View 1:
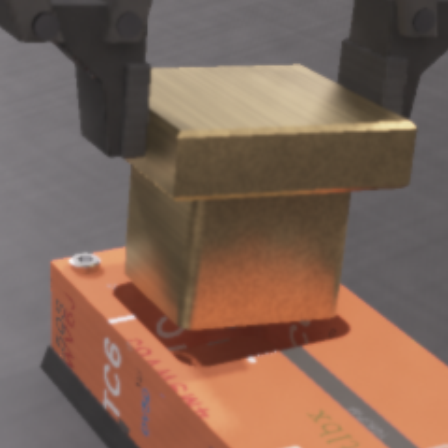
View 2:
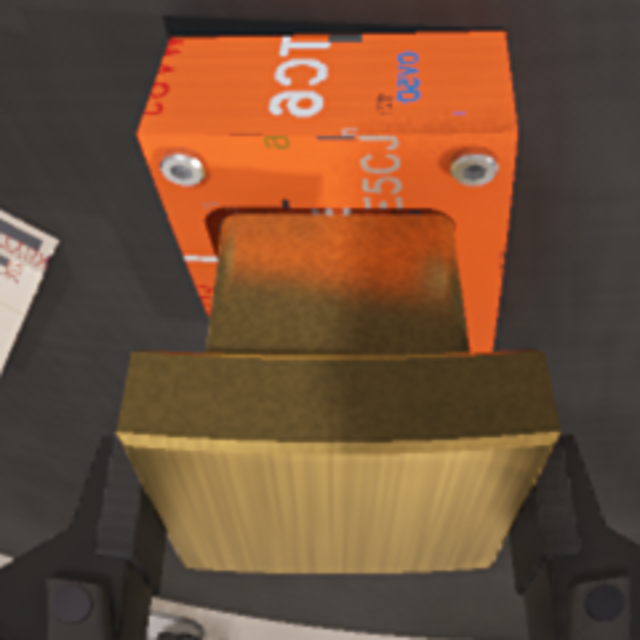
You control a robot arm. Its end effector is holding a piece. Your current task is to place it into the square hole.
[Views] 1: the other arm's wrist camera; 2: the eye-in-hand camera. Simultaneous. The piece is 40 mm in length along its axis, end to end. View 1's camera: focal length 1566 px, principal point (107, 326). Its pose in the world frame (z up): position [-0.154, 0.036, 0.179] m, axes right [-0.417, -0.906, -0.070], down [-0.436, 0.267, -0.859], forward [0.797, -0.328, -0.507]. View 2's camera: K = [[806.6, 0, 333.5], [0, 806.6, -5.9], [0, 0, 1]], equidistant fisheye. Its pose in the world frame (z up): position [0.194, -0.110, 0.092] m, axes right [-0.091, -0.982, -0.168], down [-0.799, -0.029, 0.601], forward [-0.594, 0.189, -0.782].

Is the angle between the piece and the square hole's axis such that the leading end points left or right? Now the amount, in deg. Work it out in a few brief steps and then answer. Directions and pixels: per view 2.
Leading end at (337, 286)
30 mm back along its center line: (337, 458)
If it were straight, that would be at (320, 464)
The difference has a component of 16.3 px right
At about 7.48 px/mm, that's 16.3 / 7.48 = 2.2 mm
Its tail end leans asin(2.2 / 30) = 4° that way, so its leading end points left
=> Left, 4°

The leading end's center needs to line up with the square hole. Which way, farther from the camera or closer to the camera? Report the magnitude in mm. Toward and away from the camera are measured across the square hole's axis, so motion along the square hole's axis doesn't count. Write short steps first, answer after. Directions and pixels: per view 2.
View 2: leading end at (337, 286), square hole at (336, 278)
View 1: leading end at (227, 292), square hole at (229, 309)
Let g be the gap along the axis, d the offset away from view 2's camera, and s the offset to the right in view 2
s ≈ 0.3 mm
In view 2 it looks 1.2 mm out along the axis: 0.84 g + 0.54 d = 1.2
In view 1 it looks 3.4 mm out along the axis: 0.89 g - 0.43 d + 0.18 s = 3.4
Solving: g = 2.8 mm, d = -2.1 mm
=> Farther, 2.1 mm

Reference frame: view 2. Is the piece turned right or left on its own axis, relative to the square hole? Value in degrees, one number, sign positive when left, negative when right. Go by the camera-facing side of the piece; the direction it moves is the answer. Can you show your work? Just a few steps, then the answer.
Across its leading end, its midline runs from (230, 284) to (444, 284)
Matched to the square hole, that would run from (231, 290) to (444, 278)
So it's rolled about 5° right
=> -5

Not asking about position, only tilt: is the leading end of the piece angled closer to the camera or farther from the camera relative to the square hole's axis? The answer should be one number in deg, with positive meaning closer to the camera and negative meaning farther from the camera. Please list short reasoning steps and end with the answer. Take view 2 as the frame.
If it were straight, the piece would be seen about 58° from end-on
It's seen about 53° from end-on
Its tail end leans 58 - 53 = 5° closer to the camera, so its leading end points farther from the camera
=> -5

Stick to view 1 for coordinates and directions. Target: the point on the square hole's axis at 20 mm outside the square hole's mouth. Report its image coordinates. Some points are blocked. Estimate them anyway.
(234, 217)

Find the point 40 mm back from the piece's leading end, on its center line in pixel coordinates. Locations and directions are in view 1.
(246, 94)

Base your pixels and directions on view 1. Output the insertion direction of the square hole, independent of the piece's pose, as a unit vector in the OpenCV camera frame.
[-0.01, 0.88, 0.47]

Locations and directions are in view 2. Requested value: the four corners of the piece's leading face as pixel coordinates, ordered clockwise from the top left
(219, 213), (455, 213), (434, 341), (239, 342)

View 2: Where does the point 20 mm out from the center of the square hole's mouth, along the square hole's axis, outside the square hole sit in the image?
(325, 389)

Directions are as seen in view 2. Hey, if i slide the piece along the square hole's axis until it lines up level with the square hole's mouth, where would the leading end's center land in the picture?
(338, 271)

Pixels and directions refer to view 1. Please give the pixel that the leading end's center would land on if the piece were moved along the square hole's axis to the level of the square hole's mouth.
(227, 304)

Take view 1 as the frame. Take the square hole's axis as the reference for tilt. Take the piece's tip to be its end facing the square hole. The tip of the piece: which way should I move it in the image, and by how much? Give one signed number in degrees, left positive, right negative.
-2°

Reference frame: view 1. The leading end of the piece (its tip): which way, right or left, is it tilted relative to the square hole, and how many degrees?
Left, 2°

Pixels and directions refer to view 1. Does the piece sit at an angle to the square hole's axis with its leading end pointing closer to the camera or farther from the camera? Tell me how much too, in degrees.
Closer, 6°

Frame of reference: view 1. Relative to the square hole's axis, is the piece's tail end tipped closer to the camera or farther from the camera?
Farther
